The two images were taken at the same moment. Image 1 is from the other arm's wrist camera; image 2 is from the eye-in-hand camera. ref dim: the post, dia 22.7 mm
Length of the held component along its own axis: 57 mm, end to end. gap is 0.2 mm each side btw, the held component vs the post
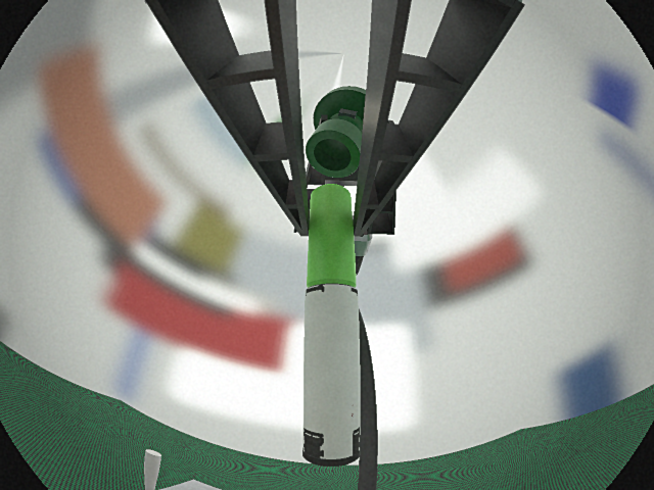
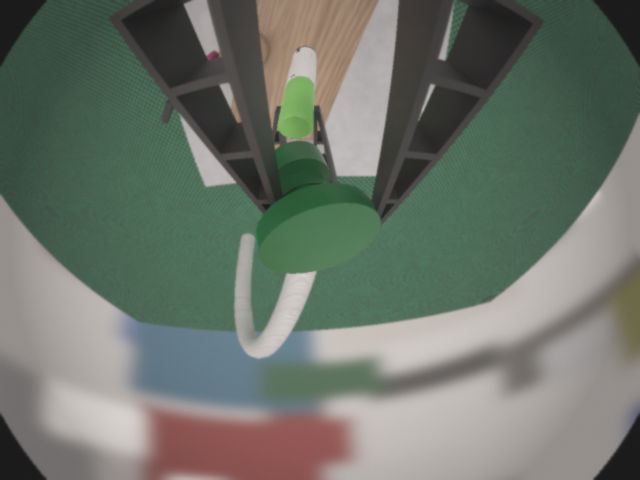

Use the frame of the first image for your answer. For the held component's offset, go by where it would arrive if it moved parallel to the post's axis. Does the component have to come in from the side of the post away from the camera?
No
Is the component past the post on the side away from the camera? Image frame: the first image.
No
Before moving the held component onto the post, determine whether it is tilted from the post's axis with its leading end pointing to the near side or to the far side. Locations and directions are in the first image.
near side
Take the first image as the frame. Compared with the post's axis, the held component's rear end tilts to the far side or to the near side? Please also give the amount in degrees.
8 deg to the far side
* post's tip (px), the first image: [330, 194]
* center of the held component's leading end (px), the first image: [332, 155]
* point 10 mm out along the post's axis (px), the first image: [330, 181]
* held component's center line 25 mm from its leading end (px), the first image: [341, 137]
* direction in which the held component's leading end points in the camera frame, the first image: [-0.28, 0.79, -0.55]
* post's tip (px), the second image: [295, 128]
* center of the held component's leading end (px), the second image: [294, 164]
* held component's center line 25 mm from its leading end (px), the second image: [304, 193]
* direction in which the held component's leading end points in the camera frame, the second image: [-0.28, -0.83, 0.48]
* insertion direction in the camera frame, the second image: [0.00, -0.92, 0.38]
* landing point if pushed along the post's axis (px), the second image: [297, 138]
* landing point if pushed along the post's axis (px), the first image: [332, 184]
